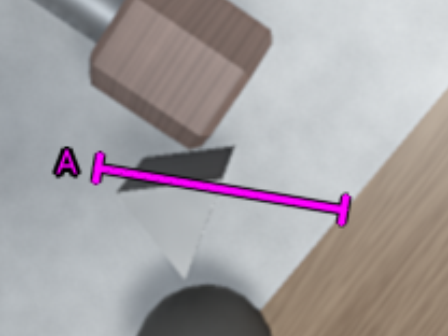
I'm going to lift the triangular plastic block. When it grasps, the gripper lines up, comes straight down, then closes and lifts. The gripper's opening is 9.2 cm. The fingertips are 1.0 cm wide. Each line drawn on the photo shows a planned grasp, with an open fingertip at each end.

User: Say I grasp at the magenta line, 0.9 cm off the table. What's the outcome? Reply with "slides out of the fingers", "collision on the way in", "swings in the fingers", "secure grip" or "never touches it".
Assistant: secure grip
